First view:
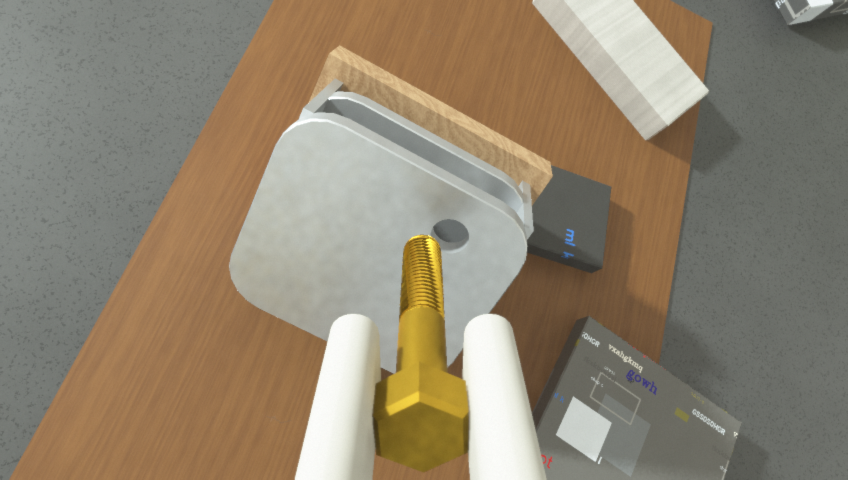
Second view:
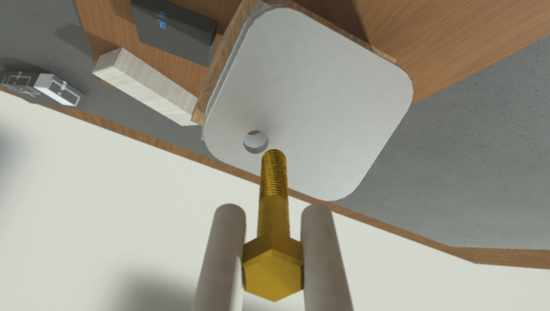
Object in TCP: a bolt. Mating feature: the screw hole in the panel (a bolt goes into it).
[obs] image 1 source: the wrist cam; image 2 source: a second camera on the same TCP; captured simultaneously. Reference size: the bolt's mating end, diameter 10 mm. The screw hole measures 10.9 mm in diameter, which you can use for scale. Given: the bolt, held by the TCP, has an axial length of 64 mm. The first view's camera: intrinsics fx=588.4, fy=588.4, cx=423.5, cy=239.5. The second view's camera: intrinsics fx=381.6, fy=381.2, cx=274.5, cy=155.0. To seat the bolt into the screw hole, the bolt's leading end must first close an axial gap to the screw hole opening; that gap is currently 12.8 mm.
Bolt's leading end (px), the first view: (422, 250)
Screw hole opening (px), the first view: (449, 236)
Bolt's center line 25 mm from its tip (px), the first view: (422, 303)
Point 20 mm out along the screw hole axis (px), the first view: (442, 274)
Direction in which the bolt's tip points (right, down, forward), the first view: [0.00, -0.46, 0.89]
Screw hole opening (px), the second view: (256, 142)
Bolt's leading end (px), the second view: (273, 159)
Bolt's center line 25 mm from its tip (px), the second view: (273, 193)
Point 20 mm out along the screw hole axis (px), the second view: (260, 163)
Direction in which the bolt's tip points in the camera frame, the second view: [0.00, -0.46, 0.89]
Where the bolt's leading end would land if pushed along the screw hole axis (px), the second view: (270, 146)
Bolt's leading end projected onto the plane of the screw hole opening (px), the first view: (428, 227)
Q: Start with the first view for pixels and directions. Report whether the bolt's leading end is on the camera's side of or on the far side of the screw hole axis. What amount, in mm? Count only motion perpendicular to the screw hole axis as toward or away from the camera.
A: 1 mm to the camera's side
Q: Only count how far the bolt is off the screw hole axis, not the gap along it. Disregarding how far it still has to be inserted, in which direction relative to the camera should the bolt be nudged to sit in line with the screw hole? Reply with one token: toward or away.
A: away
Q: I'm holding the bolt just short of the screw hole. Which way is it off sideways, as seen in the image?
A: Left.
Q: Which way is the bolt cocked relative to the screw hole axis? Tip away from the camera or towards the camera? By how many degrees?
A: 3° away
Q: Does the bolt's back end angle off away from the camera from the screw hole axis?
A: No
